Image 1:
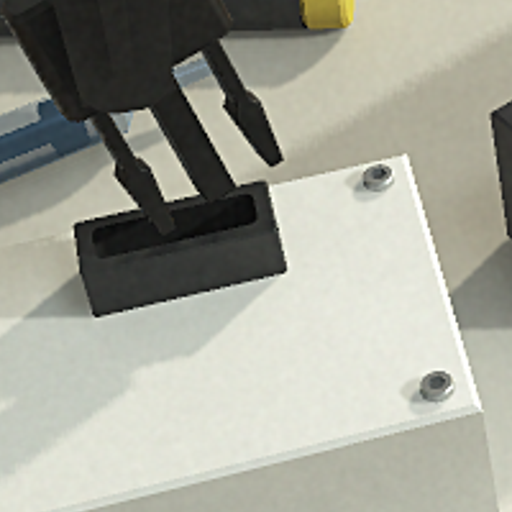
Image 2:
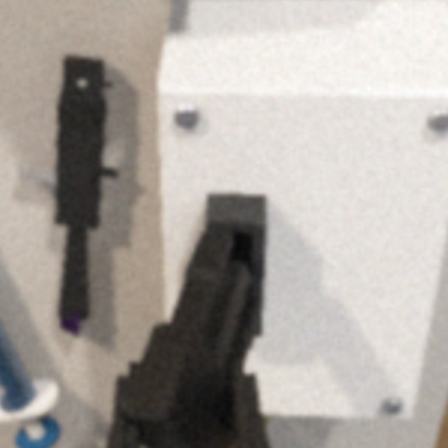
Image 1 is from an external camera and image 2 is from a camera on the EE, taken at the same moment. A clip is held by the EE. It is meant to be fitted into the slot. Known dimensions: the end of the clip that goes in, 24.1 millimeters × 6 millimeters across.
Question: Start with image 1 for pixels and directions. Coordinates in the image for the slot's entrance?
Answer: (174, 225)
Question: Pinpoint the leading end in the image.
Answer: (217, 190)
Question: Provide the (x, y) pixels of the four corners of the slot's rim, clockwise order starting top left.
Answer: (90, 229), (252, 192), (259, 222), (95, 260)
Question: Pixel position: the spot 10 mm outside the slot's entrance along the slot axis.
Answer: (162, 179)
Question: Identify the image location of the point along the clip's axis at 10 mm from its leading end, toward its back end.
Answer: (188, 140)
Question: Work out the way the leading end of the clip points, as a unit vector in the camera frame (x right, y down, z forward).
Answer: [0.32, 0.78, 0.54]
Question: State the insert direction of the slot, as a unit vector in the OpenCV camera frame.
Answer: [0.03, 0.73, 0.68]
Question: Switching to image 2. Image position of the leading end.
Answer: (233, 268)
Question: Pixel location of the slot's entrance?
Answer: (234, 282)
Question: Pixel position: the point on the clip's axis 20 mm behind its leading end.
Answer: (206, 351)
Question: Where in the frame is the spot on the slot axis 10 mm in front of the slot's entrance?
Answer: (233, 314)
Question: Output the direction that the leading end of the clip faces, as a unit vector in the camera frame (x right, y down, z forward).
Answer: [0.28, -0.79, 0.54]
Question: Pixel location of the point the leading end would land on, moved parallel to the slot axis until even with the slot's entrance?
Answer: (234, 252)
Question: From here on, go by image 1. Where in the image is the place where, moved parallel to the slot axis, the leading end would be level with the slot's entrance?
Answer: (223, 213)
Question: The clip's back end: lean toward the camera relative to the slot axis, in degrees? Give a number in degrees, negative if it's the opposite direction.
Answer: -14
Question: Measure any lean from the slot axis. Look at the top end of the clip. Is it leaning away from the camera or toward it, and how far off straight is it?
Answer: Away from the camera, 14 degrees
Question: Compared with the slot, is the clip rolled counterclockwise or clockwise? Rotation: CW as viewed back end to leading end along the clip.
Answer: Counterclockwise
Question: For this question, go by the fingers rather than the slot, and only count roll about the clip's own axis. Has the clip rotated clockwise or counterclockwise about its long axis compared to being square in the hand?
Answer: Counterclockwise
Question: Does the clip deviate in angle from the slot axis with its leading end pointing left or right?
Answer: Right
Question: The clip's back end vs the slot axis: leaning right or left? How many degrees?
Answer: 13° left
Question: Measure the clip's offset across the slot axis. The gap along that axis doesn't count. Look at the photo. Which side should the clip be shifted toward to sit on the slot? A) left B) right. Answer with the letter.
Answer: A
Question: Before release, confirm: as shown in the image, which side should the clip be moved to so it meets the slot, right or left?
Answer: Left
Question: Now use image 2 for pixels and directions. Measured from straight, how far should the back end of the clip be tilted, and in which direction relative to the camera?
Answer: 14°, toward the camera
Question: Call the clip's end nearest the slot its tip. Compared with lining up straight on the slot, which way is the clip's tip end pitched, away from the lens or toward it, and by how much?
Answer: Toward the lens, 14°
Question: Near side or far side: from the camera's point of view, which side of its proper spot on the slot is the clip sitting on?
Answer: Near side
